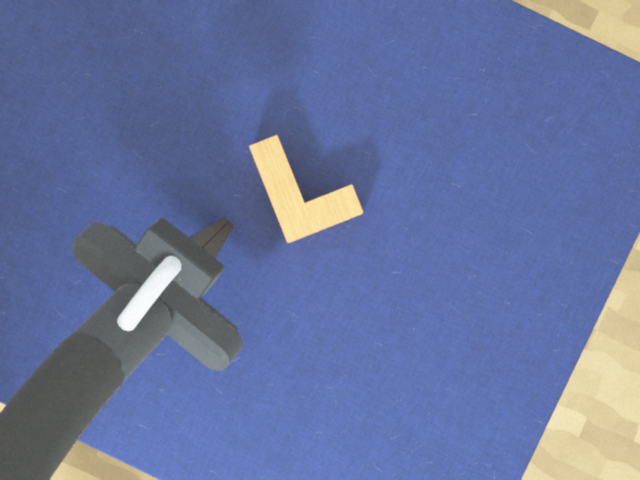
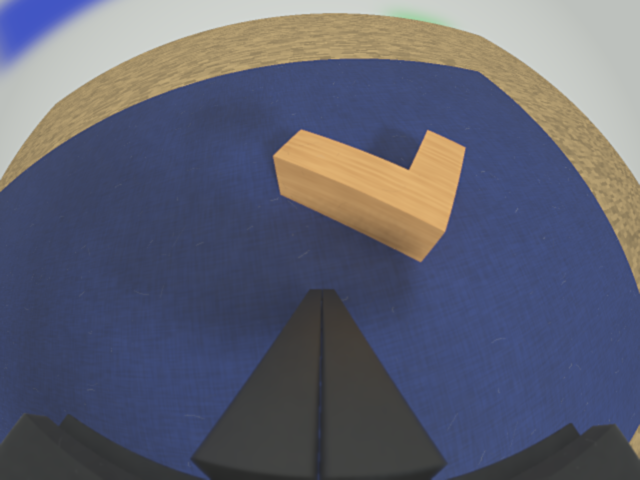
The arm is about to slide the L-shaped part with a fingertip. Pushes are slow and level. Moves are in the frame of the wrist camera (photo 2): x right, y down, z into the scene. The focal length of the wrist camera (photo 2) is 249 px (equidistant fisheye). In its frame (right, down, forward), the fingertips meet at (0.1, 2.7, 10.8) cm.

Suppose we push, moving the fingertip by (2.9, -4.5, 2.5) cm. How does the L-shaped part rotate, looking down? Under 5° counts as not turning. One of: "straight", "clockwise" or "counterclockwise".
straight

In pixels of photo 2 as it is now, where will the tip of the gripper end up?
(375, 207)

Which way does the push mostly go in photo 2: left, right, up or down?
up
